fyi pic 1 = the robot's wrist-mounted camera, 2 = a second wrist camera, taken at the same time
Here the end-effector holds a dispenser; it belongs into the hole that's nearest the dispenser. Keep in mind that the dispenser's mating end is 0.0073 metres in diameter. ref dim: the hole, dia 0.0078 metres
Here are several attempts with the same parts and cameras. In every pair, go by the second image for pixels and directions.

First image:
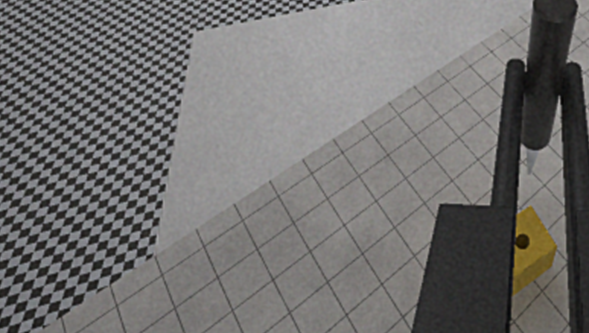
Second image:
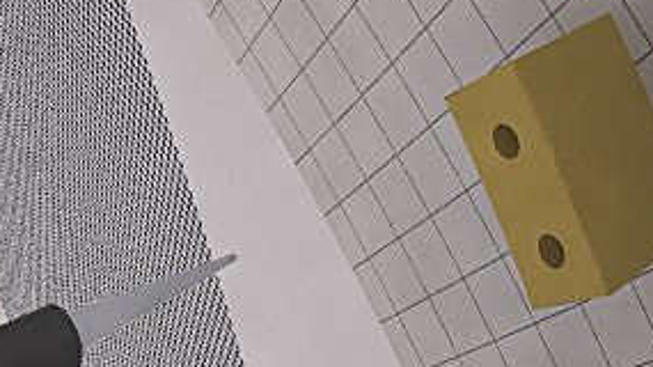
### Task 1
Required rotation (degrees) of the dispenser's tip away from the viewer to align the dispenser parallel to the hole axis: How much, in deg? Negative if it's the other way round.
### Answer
-2
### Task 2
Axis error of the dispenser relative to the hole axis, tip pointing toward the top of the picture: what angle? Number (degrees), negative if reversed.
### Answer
0

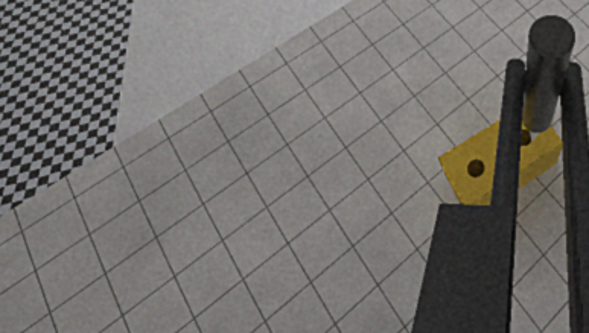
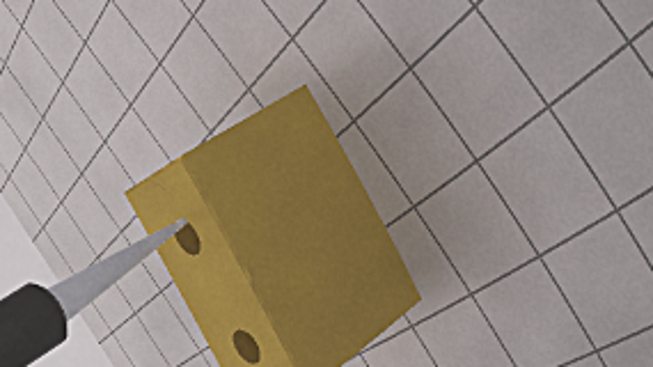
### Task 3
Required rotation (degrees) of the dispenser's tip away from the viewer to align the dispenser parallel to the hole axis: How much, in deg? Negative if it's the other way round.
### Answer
-2
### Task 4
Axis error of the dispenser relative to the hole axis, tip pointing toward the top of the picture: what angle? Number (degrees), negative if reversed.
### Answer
+2

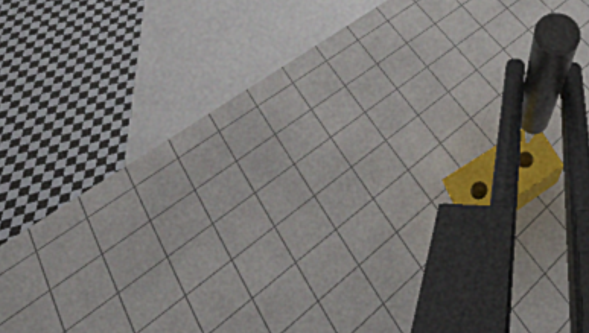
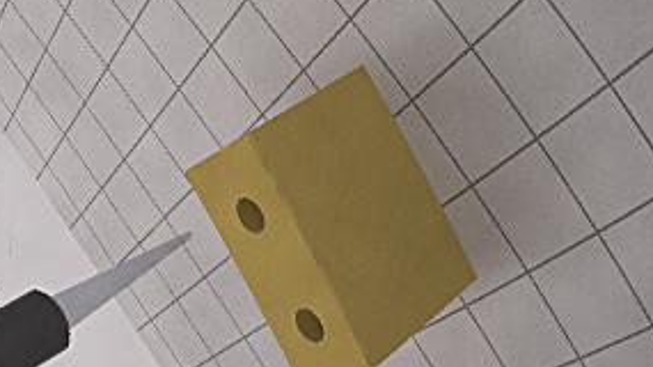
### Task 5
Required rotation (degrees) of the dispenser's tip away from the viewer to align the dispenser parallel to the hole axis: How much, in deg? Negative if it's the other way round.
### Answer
-3
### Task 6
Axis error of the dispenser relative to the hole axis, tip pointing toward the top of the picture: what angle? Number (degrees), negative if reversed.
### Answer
0

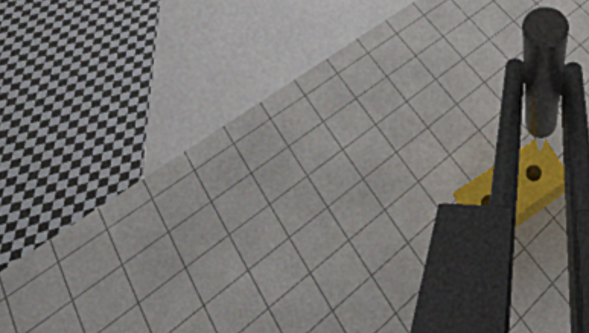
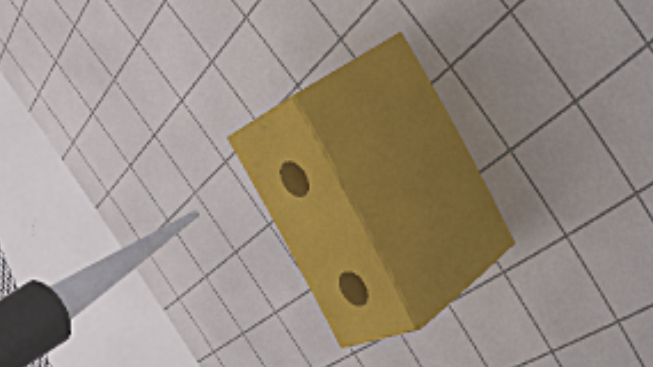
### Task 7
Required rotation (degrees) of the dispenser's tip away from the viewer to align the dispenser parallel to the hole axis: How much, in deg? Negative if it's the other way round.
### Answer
+2
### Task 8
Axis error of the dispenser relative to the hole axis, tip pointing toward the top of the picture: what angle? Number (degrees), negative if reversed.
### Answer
+2

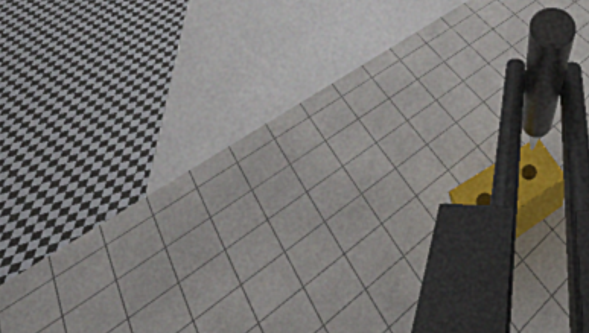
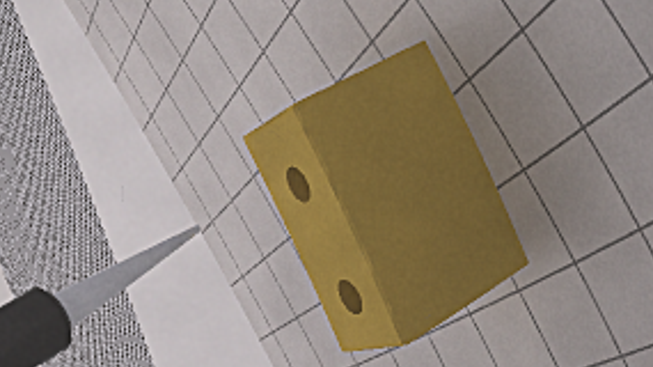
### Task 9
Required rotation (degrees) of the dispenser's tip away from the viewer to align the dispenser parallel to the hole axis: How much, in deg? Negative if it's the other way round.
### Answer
-10
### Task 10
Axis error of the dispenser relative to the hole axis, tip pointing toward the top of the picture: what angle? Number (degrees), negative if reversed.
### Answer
+4

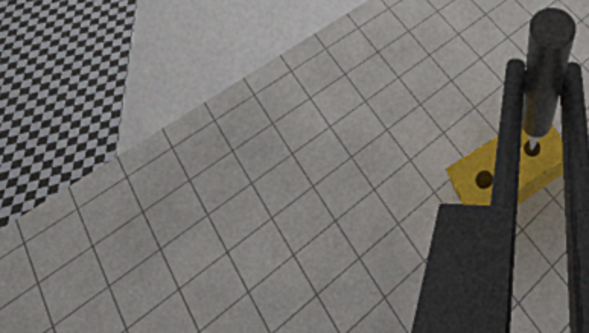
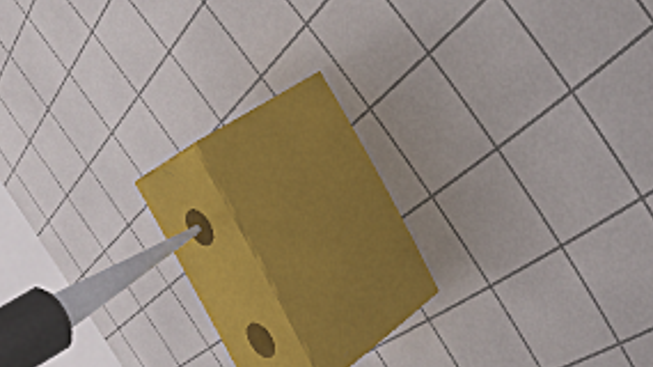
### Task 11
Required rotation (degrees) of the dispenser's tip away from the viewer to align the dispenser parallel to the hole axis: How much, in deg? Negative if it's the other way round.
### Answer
0
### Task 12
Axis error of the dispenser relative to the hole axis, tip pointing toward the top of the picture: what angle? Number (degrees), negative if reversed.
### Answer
0
